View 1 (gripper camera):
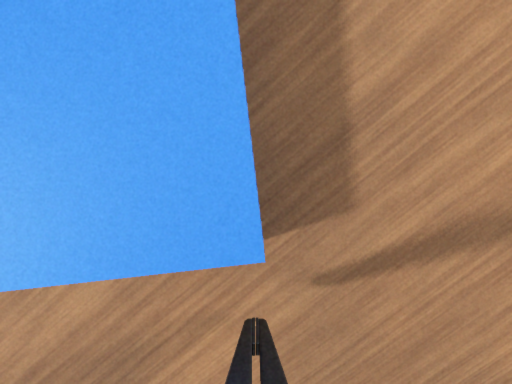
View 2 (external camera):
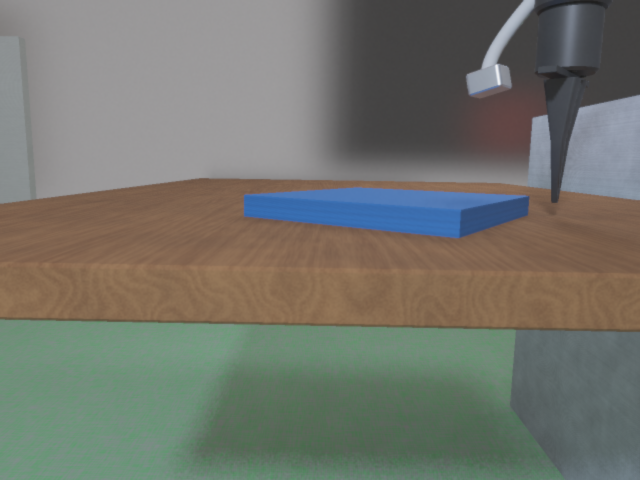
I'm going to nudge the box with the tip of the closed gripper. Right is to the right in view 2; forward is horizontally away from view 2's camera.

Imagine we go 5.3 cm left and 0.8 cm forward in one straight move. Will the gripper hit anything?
Yes
